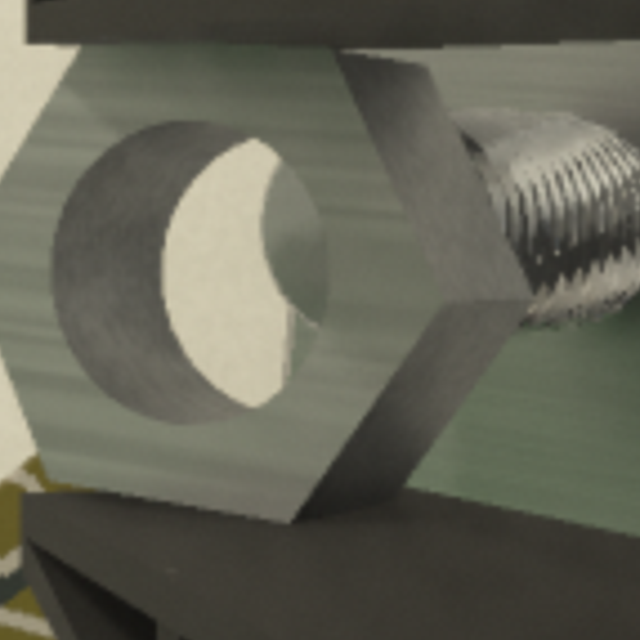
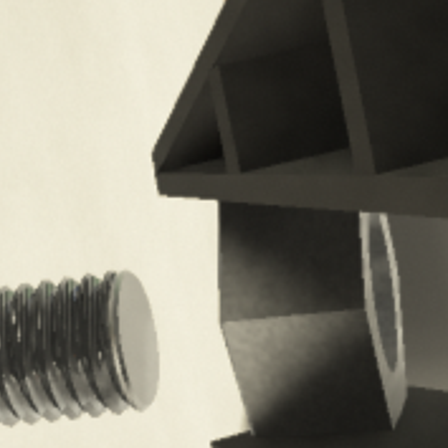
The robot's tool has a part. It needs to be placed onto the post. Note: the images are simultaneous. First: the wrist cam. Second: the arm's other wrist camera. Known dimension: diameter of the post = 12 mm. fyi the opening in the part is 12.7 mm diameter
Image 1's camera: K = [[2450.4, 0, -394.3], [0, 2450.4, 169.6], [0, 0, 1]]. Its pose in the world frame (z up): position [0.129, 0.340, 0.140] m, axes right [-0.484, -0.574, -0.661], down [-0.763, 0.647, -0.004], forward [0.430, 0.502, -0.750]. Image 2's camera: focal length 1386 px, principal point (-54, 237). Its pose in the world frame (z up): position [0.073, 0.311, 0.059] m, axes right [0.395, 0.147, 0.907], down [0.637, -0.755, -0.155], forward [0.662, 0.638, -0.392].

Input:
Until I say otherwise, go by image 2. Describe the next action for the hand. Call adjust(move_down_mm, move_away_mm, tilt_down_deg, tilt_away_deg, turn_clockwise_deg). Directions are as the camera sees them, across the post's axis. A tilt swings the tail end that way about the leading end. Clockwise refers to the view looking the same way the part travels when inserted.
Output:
adjust(1.8, 0.9, -2, 1, 0)
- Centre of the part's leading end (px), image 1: (290, 273)
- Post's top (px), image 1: (367, 227)
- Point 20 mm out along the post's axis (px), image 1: (163, 233)
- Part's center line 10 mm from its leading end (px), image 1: (186, 272)
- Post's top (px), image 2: (139, 338)
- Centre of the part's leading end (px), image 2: (248, 301)
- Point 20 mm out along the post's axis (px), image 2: (393, 305)
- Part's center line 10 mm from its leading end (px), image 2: (380, 288)
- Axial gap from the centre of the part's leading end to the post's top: 9 mm
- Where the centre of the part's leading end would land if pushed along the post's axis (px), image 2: (133, 317)
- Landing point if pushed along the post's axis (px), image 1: (379, 268)
